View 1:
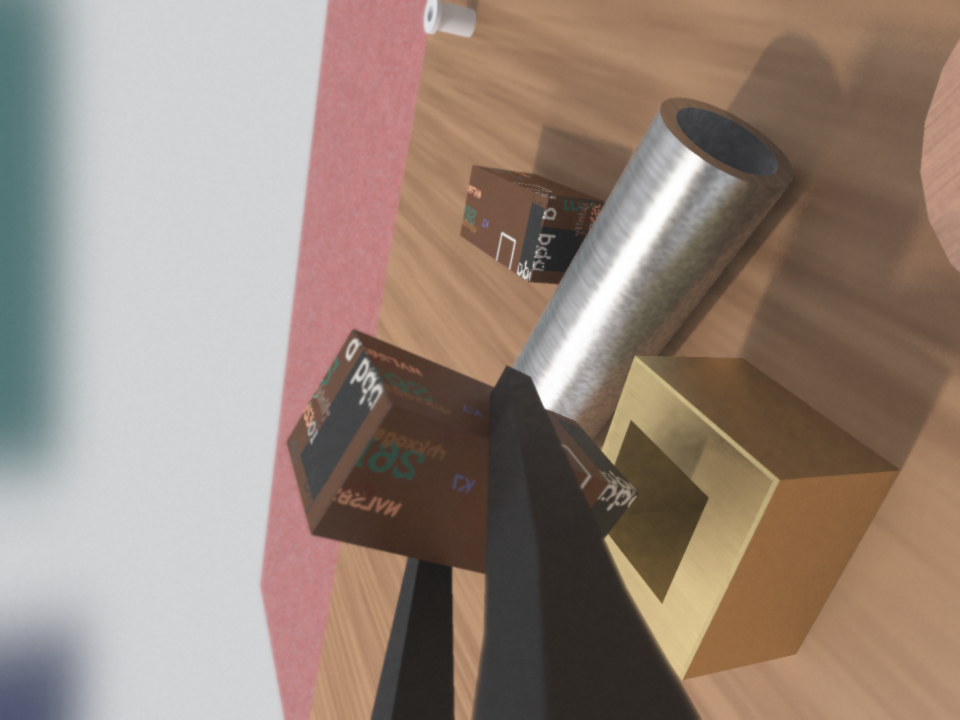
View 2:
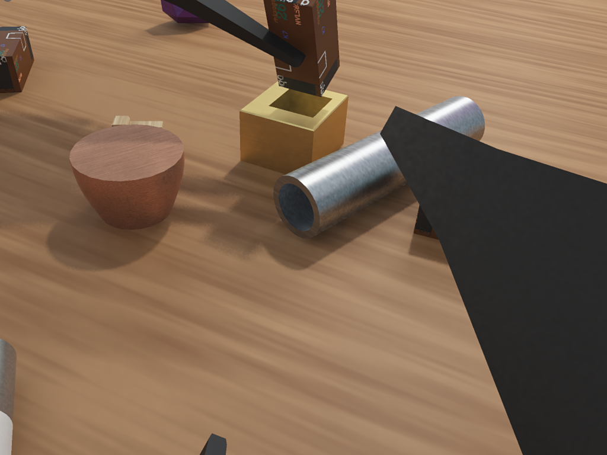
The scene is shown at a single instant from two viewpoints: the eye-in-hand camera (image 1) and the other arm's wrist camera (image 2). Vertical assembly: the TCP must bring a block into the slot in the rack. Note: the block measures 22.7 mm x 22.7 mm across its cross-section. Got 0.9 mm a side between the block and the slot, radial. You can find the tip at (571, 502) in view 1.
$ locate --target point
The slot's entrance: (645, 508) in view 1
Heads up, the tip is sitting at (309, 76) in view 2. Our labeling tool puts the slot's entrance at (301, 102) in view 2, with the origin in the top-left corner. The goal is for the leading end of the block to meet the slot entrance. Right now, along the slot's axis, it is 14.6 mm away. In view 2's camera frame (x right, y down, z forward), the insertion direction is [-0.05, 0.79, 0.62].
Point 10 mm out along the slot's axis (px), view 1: (602, 512)
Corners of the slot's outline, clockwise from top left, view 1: (630, 419), (709, 497), (662, 604), (595, 517)
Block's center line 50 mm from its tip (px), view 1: (335, 426)
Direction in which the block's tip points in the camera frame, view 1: [0.77, 0.34, 0.55]
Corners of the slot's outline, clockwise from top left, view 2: (268, 105), (290, 88), (332, 98), (313, 117)
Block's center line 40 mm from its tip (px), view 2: (301, 6)
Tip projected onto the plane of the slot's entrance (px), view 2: (307, 103)
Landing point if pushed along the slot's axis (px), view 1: (635, 497)
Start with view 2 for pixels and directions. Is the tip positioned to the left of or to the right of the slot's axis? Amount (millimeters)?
Right, 3.5 mm
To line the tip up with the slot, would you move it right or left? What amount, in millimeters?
Left, 3.5 mm
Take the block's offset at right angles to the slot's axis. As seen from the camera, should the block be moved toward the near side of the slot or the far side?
far
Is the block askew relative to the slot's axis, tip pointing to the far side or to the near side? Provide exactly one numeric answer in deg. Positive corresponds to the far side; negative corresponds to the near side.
20
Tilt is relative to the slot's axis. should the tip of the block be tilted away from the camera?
no
